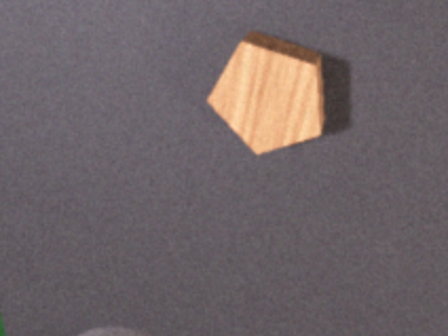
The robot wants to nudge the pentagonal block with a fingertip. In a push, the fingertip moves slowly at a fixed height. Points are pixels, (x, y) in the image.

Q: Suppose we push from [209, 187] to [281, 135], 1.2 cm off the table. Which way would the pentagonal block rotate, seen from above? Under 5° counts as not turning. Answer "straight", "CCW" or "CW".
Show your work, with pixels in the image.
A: In the image, it goes mostly right.
The center of mass is at [272, 93].
The push's line passes below the center of mass.
Pushing right, below the center of mass, turns it counterclockwise.
Answer: CCW
